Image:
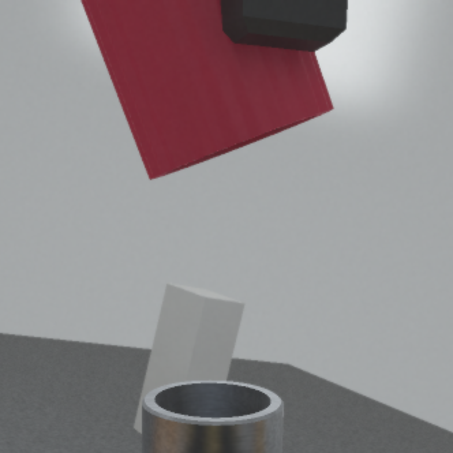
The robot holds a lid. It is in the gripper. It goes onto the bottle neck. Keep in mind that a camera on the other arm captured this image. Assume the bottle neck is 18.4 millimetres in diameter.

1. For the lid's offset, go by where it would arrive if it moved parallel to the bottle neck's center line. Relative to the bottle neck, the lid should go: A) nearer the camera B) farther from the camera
B
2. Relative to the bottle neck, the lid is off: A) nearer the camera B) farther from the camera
A
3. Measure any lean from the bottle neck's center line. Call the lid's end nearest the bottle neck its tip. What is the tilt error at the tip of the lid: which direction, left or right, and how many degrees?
Right, 22°
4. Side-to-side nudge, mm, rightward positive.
-2.8 mm
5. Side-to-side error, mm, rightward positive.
2.8 mm
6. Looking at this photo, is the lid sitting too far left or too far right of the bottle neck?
It's sitting too far right.
